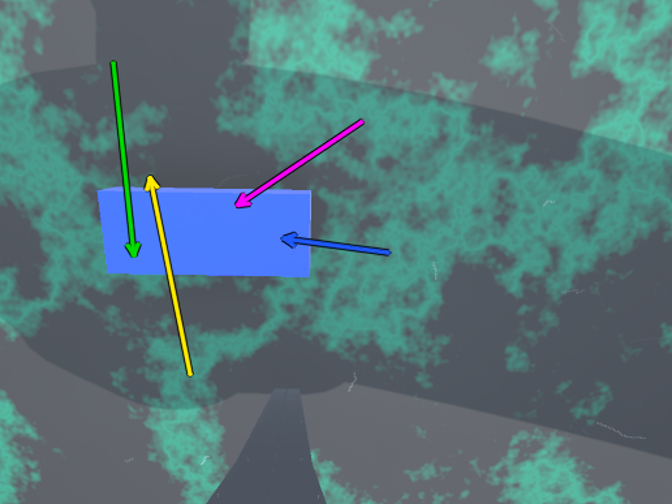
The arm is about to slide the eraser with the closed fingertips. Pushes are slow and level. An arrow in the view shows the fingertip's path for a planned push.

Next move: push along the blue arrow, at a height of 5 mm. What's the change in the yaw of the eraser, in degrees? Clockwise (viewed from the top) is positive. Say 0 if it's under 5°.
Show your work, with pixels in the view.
The push goes from (388, 252) to (284, 238).
In the view, it goes mostly left.
The center of mass is at (210, 231).
The push's line passes through the center of mass.
Pushing left, through the center of mass, slides it with almost no turn.
Answer: 0
